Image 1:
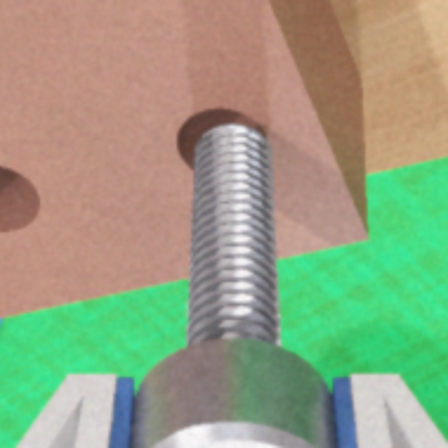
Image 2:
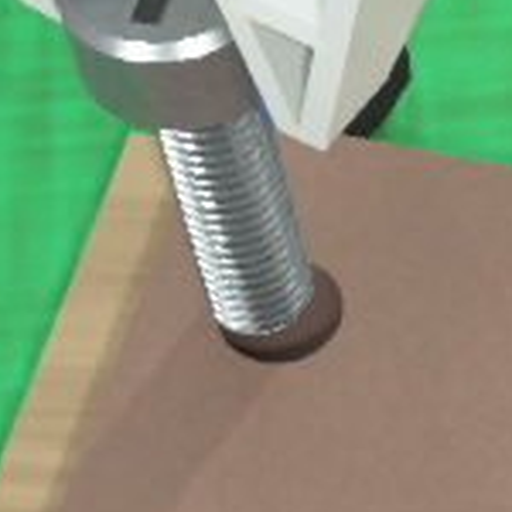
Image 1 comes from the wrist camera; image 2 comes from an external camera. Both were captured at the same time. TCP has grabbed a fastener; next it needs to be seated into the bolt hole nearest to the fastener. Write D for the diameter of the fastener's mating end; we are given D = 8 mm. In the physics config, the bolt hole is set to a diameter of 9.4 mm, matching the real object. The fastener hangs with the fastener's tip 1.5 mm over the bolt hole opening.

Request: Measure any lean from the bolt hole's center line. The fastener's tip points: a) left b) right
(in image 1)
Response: a
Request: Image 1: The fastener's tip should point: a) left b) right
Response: b
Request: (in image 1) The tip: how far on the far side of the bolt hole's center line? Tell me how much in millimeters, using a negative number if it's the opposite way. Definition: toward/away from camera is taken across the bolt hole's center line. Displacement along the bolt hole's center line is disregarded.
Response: -1
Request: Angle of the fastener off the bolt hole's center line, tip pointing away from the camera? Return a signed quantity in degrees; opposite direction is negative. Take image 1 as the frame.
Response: 1
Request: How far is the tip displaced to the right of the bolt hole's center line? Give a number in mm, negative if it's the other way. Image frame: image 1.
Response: 1
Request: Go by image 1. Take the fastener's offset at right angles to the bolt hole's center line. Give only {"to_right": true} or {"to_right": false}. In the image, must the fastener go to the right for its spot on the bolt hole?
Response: {"to_right": false}
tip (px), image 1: (233, 153)
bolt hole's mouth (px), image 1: (222, 144)
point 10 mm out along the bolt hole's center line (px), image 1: (213, 218)
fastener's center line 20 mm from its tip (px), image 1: (233, 316)
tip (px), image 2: (260, 294)
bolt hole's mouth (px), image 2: (279, 309)
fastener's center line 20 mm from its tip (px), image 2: (213, 122)
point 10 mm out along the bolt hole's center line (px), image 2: (267, 231)
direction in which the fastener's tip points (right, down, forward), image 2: [0.07, 0.60, 0.80]
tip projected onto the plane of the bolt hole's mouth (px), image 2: (262, 305)
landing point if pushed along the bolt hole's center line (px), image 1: (234, 142)
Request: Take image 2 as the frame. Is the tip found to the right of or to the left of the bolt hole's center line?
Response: left
